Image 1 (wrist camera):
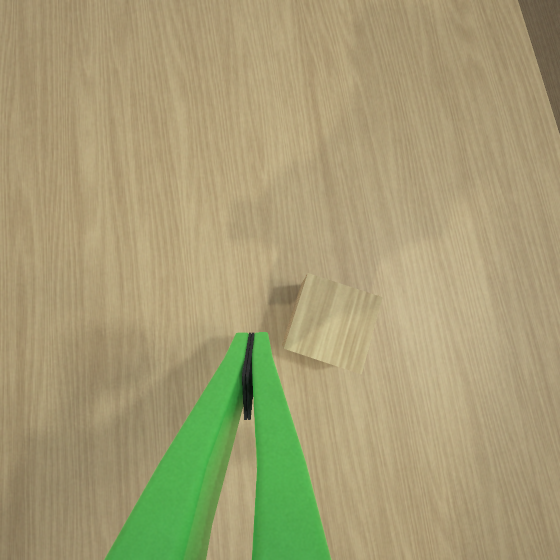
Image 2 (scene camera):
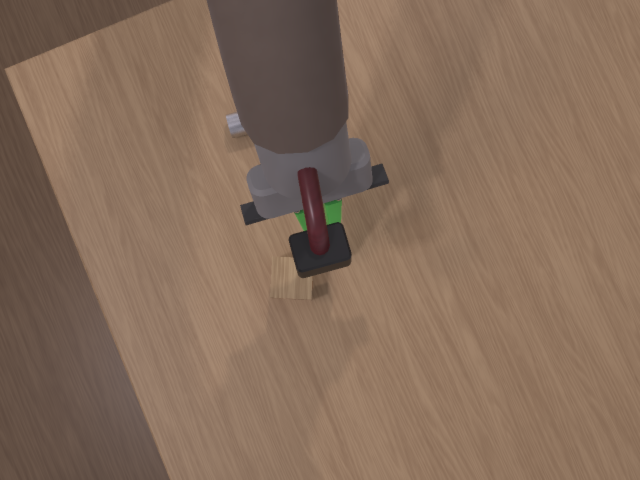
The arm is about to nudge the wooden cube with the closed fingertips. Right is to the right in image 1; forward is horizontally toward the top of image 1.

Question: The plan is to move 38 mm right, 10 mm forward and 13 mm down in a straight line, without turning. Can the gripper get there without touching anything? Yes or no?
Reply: No
